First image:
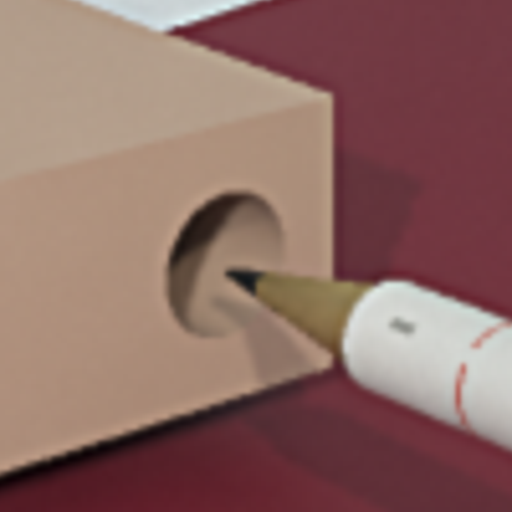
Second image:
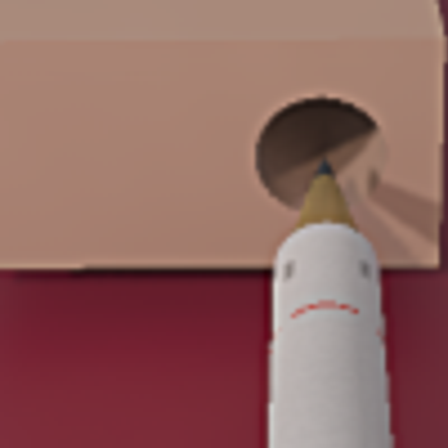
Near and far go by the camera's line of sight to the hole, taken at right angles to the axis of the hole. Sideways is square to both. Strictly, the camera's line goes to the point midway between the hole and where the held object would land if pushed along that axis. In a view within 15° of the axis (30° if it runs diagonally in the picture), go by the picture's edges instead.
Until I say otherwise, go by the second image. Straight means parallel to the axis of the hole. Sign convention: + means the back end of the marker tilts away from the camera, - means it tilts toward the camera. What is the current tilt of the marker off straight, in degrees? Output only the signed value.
-3
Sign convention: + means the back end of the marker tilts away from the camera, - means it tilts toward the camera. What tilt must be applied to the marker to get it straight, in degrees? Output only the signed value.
+3
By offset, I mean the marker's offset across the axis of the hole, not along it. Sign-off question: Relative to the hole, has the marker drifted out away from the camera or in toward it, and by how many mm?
Out away from the camera, 1 mm
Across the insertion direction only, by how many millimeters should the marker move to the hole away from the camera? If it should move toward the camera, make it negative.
-1 mm
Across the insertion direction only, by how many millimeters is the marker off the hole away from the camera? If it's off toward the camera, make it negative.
+1 mm
